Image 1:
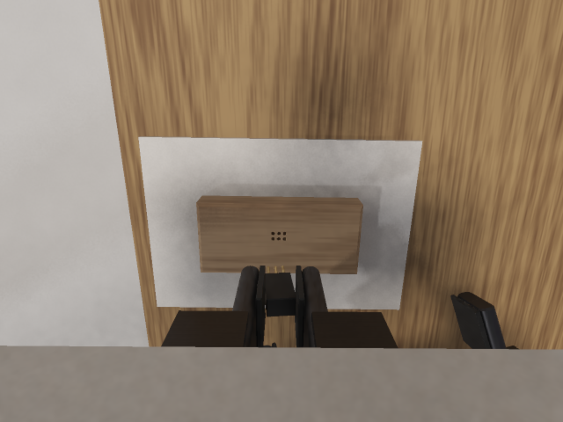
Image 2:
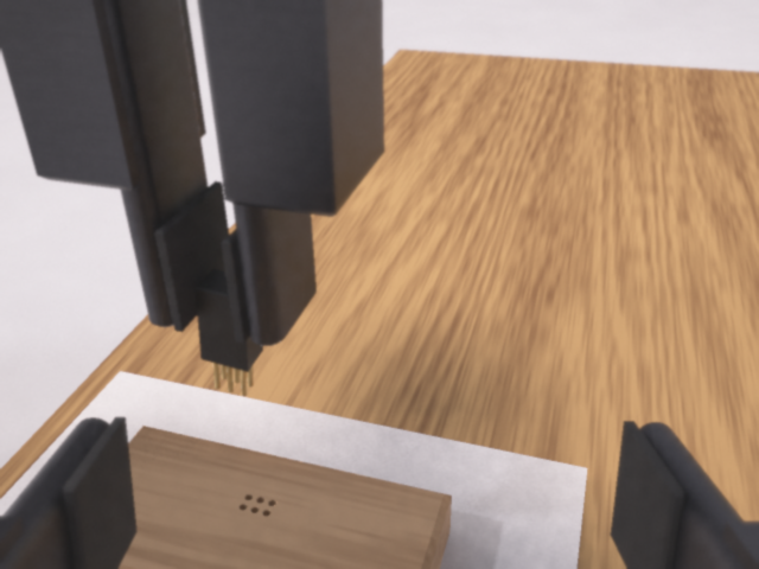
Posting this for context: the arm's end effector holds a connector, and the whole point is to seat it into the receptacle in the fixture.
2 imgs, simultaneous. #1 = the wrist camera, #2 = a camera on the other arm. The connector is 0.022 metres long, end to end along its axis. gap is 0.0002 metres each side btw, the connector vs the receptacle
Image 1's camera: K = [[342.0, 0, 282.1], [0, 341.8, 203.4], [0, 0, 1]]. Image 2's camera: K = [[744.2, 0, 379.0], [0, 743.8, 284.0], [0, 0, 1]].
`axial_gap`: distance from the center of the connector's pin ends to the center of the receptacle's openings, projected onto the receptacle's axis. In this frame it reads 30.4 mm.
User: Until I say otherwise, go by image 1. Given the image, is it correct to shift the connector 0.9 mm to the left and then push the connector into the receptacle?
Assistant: No. That move goes the wrong way. Tilt the connector's back end 5.6° to the left, pivoting on its tip. Shift the connector 0.9 mm to the right. Then slide it straight in.
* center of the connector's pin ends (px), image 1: x=275, y=270
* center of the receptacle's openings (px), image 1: x=278, y=236
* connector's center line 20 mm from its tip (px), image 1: x=280, y=303
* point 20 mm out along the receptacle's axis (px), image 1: x=278, y=257
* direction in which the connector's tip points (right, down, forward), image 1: [-0.10, -0.31, 0.95]
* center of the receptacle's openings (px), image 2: x=257, y=504
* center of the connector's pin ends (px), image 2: x=234, y=386
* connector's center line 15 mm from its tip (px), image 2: x=230, y=318
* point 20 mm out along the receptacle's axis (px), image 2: x=245, y=430
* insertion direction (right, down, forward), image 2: [0.02, 0.84, 0.55]
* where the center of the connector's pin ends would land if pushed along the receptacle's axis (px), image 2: x=253, y=503
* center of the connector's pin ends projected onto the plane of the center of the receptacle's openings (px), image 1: x=276, y=236
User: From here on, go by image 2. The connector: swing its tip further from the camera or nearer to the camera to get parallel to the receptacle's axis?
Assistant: nearer
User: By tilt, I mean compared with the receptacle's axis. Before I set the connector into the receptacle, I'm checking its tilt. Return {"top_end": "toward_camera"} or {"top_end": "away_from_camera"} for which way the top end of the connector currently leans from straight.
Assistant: {"top_end": "toward_camera"}
